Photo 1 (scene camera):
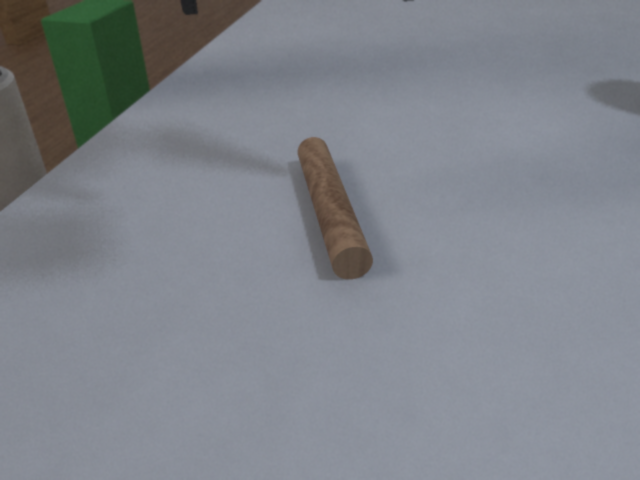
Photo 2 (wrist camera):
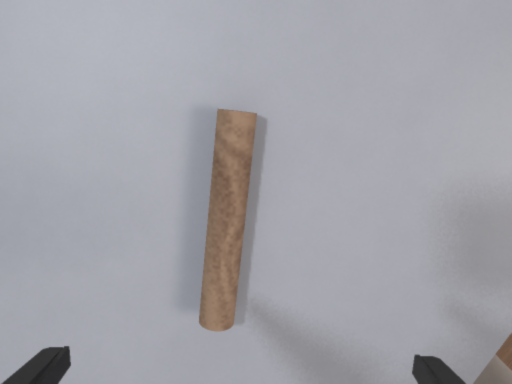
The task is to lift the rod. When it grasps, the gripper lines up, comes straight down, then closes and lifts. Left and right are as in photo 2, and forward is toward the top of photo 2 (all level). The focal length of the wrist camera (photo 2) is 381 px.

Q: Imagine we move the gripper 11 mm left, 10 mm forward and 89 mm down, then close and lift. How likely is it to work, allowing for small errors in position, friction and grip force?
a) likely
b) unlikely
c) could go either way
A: b
